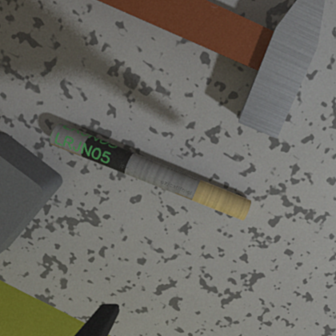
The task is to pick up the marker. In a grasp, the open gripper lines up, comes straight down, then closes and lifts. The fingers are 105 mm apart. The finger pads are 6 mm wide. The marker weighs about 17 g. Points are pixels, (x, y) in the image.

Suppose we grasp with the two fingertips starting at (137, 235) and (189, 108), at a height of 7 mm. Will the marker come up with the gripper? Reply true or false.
true
